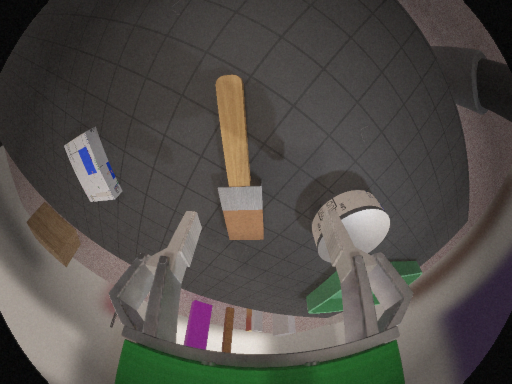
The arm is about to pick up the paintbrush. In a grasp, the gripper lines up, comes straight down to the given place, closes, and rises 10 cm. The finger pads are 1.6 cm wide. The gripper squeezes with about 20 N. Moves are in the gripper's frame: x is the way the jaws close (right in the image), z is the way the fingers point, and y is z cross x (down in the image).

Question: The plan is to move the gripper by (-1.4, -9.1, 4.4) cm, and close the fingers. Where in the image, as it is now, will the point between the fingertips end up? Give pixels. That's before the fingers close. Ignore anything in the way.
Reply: (239, 76)

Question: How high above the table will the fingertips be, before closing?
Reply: 0.8 cm

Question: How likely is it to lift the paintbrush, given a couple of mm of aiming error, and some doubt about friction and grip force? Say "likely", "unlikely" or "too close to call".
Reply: likely
